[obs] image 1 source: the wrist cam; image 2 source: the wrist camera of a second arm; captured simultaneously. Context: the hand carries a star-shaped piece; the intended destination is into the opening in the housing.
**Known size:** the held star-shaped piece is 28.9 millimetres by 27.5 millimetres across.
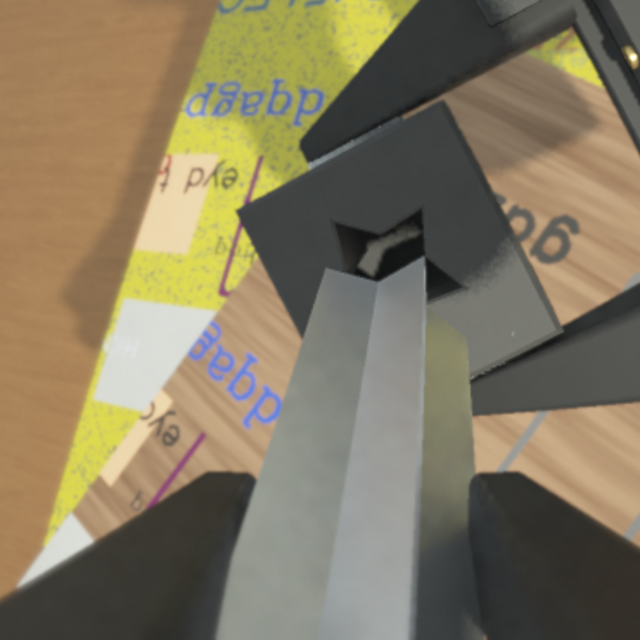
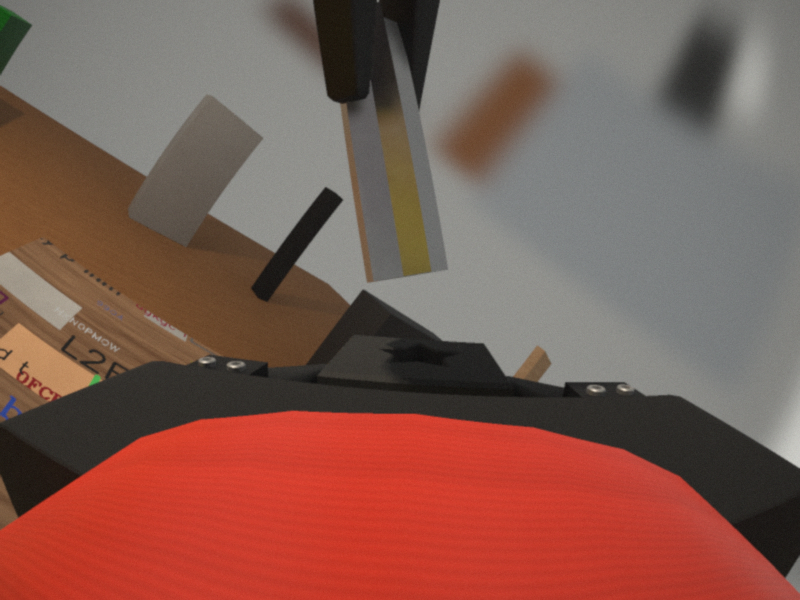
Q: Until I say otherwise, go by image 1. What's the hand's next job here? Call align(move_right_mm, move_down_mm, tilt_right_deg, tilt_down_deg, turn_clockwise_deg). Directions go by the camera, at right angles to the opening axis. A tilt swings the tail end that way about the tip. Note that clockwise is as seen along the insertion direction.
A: align(-2.0, -5.4, -3, -13, -2)
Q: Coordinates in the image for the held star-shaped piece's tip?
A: [385, 324]
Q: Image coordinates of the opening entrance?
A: [388, 275]
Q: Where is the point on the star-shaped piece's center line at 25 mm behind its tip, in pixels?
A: [376, 386]
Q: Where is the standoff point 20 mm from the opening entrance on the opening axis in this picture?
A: [377, 290]
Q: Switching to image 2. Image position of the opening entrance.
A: [418, 353]
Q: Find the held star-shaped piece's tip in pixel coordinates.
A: [405, 276]
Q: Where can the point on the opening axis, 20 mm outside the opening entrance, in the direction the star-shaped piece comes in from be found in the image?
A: [421, 295]
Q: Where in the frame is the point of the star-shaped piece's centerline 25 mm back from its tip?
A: [394, 203]
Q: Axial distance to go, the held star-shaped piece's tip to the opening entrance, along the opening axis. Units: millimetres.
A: 26 mm
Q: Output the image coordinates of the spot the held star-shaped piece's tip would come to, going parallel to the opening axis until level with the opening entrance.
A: [401, 352]
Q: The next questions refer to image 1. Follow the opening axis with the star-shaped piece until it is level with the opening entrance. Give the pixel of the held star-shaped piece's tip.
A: [397, 301]
